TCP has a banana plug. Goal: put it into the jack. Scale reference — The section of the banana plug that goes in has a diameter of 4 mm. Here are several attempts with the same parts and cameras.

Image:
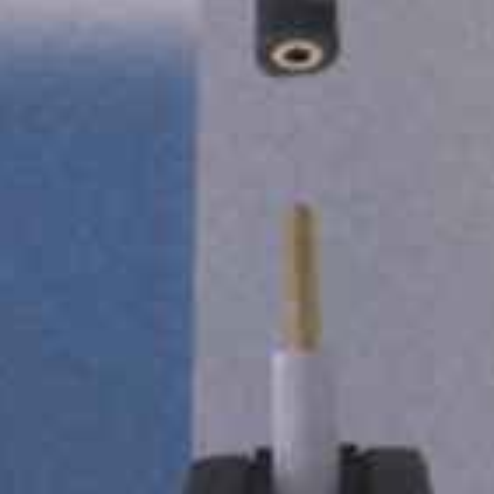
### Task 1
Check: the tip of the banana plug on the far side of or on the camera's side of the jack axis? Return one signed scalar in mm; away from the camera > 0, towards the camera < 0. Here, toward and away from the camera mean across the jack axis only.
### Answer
0.0
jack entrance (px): (297, 55)

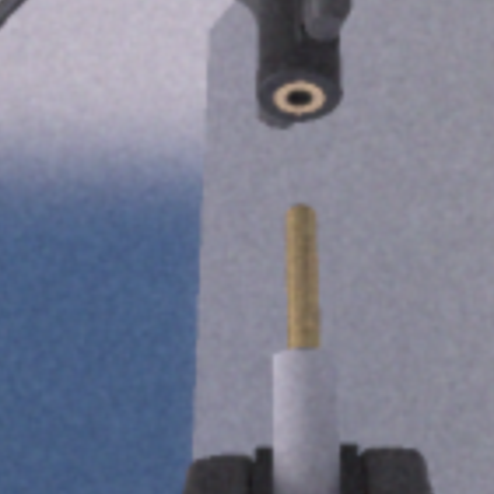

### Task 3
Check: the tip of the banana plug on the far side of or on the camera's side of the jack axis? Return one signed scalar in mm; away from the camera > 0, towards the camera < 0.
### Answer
0.1
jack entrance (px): (299, 98)

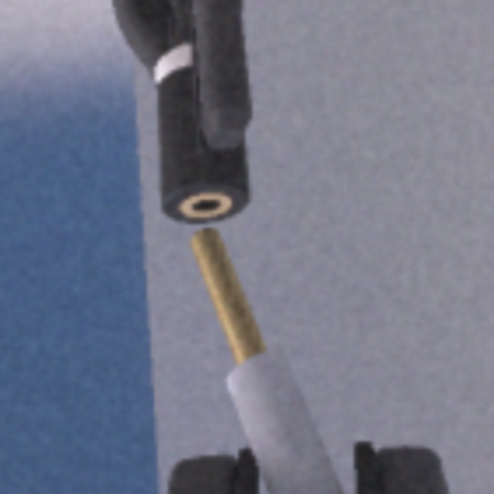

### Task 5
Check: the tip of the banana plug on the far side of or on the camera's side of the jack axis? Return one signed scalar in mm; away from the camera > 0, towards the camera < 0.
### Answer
-6.1
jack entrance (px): (206, 205)

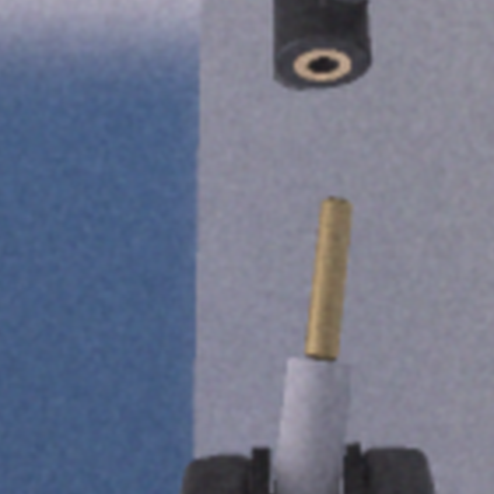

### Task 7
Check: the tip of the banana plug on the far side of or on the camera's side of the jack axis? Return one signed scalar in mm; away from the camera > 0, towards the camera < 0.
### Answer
8.9
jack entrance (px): (322, 65)

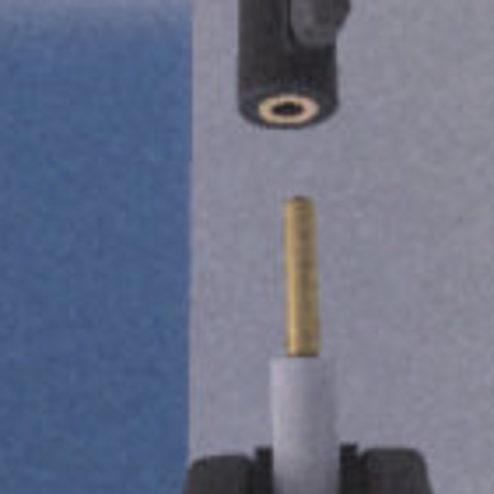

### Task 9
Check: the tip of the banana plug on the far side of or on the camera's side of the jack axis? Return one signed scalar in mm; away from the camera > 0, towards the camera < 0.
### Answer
9.9
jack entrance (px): (287, 109)

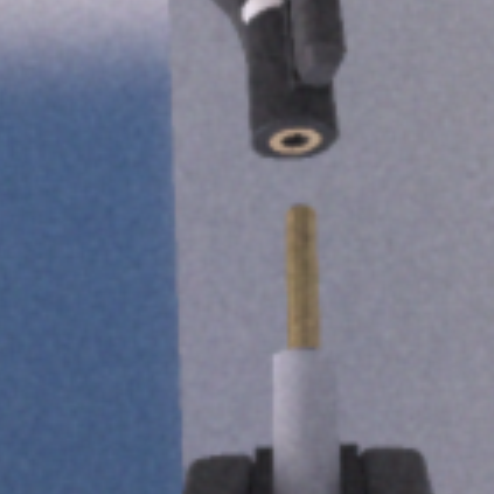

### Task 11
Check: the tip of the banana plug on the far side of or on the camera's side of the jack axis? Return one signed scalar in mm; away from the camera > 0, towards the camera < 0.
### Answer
-3.8
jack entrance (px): (295, 140)

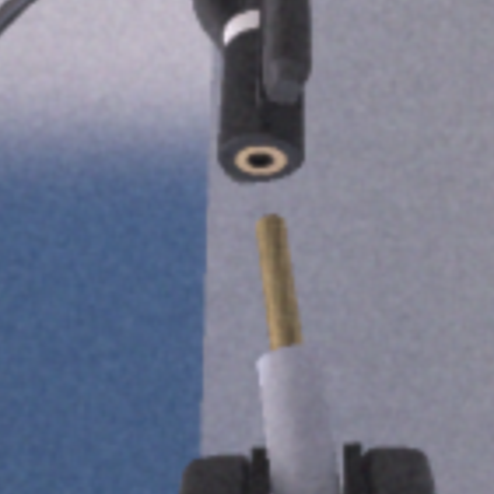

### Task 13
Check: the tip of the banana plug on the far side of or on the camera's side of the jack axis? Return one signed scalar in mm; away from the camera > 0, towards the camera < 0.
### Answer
-2.6
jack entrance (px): (260, 160)

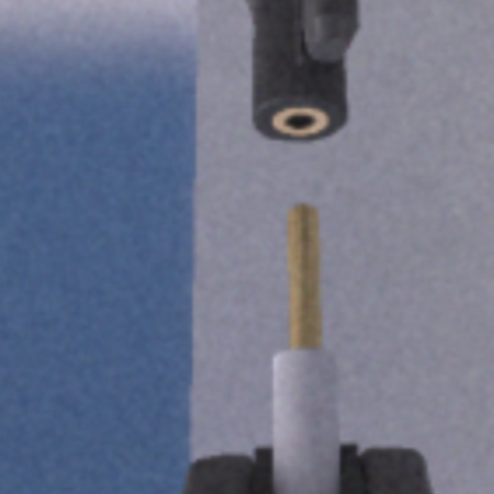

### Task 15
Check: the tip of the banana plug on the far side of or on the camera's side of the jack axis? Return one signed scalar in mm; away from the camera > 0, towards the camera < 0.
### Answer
8.1
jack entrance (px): (300, 121)
